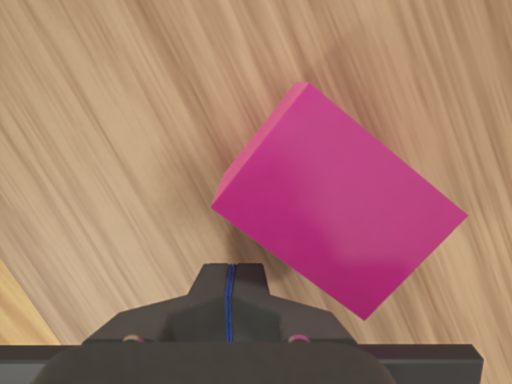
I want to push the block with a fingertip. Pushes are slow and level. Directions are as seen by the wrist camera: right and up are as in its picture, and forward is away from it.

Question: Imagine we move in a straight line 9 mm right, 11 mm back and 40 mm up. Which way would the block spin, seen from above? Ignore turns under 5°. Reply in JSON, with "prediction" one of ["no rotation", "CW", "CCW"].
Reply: {"prediction": "CW"}
